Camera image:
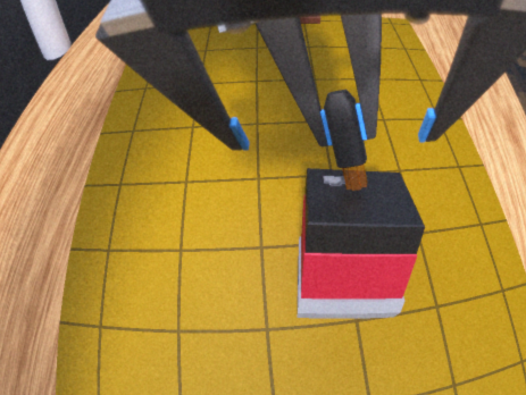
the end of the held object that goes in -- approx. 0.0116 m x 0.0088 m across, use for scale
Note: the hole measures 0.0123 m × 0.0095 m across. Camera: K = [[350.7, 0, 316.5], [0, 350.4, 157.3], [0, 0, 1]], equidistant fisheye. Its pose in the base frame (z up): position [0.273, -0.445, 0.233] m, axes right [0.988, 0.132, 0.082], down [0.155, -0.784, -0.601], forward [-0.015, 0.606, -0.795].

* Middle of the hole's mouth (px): (334, 179)
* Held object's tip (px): (357, 186)
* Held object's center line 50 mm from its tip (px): (339, 101)
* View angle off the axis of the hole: 60°
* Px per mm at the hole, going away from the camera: 0.8
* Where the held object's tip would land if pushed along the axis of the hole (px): (356, 190)
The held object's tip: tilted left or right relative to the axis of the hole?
Right
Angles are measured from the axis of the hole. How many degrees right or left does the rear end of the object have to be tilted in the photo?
18° right.
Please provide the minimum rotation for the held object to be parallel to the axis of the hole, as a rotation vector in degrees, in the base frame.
[6, 16, -7]
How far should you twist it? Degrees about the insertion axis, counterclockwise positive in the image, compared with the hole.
+12
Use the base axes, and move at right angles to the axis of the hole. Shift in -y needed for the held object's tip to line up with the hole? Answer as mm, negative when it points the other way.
-8.5
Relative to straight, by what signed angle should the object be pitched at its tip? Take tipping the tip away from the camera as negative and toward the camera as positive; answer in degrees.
-5°
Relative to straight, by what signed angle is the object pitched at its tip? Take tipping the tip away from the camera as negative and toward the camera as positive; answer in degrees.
+5°
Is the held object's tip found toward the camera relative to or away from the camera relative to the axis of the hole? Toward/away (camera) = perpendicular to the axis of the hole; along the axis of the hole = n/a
Toward
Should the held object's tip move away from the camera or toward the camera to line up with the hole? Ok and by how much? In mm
Away, 9.0 mm
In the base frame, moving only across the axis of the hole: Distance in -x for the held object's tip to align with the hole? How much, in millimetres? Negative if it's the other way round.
12.9
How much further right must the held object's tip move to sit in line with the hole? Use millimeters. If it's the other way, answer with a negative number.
-13.5
